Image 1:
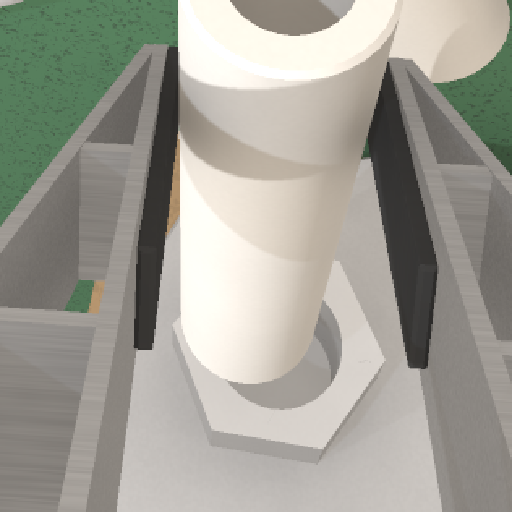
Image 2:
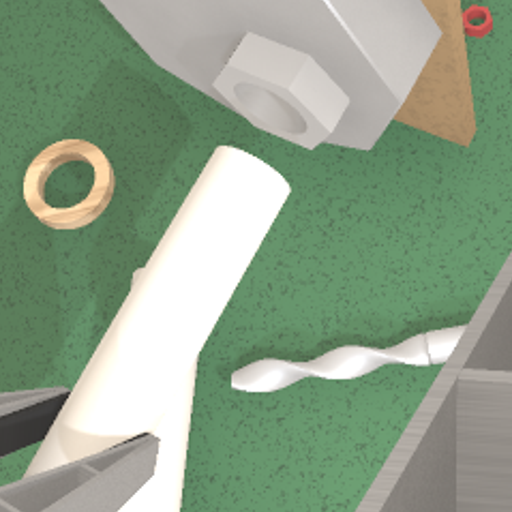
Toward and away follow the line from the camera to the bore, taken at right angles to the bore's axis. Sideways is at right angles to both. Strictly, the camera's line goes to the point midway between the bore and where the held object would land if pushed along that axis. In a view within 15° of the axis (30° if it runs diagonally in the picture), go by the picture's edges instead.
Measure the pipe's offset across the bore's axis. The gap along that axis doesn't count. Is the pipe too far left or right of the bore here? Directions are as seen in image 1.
left

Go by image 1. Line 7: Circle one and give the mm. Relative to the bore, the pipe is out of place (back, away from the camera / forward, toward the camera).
Forward, toward the camera, 2.5 mm
